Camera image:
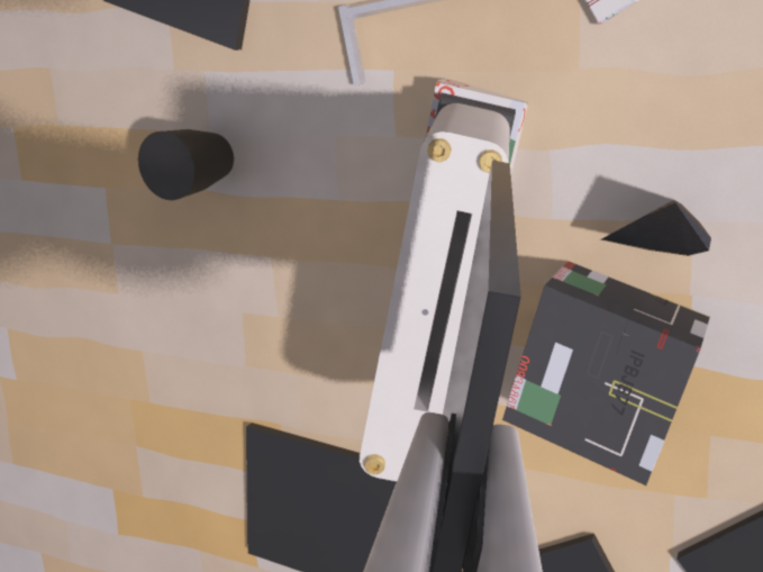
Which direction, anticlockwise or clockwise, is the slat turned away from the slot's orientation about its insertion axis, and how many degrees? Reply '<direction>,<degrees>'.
anticlockwise,2

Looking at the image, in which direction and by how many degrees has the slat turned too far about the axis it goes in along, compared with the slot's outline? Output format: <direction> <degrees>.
counterclockwise 2

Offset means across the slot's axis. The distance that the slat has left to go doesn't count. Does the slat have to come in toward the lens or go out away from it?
out

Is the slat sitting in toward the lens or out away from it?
in

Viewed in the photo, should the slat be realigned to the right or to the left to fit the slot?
Left

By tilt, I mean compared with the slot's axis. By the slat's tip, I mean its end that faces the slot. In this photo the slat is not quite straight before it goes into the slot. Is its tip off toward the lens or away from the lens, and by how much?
Away from the lens, 3°

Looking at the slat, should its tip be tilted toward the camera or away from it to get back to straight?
toward
